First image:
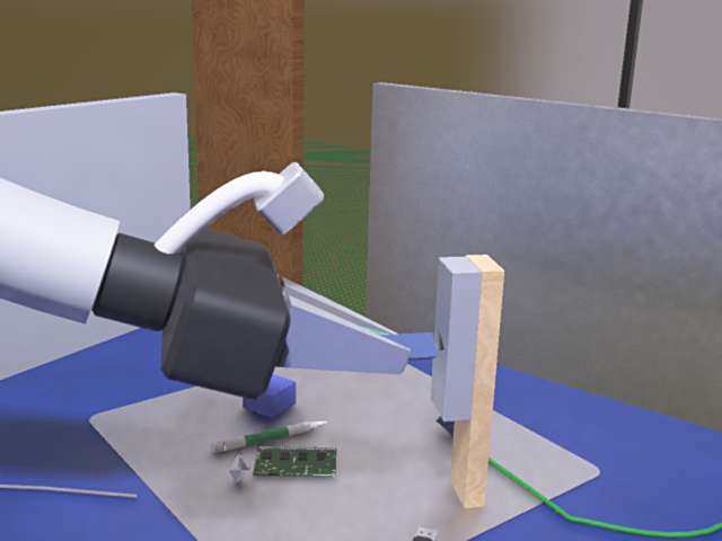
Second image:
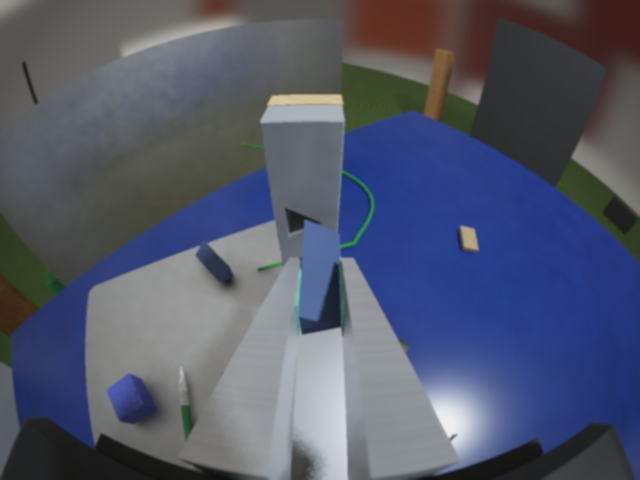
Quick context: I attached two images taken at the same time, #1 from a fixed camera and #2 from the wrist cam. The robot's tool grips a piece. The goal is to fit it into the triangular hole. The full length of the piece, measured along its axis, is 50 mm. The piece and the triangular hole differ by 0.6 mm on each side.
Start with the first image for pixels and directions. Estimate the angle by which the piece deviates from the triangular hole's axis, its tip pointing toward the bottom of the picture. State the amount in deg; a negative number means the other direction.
0
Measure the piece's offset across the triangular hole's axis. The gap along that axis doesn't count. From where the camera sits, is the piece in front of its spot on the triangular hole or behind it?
in front
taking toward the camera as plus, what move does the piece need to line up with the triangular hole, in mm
-8 mm
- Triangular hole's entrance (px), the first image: (439, 341)
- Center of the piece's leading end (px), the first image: (433, 349)
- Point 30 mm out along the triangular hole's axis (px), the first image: (396, 344)
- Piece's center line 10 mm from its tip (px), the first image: (419, 350)
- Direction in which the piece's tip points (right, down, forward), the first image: [0.98, -0.04, 0.19]
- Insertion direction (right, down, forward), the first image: [0.98, -0.04, 0.19]
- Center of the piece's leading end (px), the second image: (316, 233)
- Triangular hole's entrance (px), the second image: (298, 223)
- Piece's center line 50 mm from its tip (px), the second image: (314, 326)
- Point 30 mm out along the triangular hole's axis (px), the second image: (294, 270)
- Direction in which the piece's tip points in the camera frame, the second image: [0.01, -0.75, 0.66]
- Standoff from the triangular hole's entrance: 7 mm
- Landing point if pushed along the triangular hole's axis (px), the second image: (317, 224)
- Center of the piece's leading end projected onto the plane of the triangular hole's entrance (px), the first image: (443, 348)
